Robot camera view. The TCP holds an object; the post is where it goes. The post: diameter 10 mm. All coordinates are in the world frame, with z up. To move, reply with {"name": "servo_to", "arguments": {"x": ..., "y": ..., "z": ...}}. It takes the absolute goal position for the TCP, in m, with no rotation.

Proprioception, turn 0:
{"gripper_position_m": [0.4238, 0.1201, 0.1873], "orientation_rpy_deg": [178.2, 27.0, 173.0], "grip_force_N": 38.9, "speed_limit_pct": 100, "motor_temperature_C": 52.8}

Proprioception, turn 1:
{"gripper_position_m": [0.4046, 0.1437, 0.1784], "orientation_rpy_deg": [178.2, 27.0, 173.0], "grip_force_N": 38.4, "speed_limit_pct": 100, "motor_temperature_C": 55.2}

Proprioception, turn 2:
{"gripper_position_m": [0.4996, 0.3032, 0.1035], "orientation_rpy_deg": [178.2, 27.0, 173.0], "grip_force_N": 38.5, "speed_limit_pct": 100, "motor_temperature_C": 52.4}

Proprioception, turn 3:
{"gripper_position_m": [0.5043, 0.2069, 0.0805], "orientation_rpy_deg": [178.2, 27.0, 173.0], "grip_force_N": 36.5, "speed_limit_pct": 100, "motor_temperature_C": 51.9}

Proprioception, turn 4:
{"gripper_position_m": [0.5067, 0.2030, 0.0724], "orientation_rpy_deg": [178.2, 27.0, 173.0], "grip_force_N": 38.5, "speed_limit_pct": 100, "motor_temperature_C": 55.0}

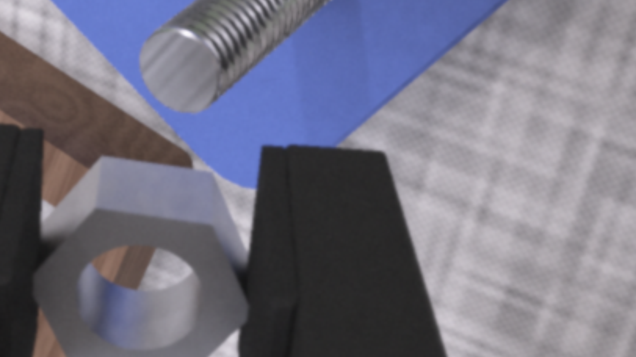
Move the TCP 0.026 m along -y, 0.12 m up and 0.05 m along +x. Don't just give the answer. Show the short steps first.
Now at [0.5067, 0.2030, 0.0724]
Move by [0.0500, -0.0260, 0.1200]
x: 0.5067 + 0.0500 = 0.5567
y: 0.2030 - 0.0260 = 0.1770
z: 0.0724 + 0.1200 = 0.1924
Answer: {"name": "servo_to", "arguments": {"x": 0.5567, "y": 0.1770, "z": 0.1924}}
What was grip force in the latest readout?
38.5 N
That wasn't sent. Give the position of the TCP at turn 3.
[0.5043, 0.2069, 0.0805]
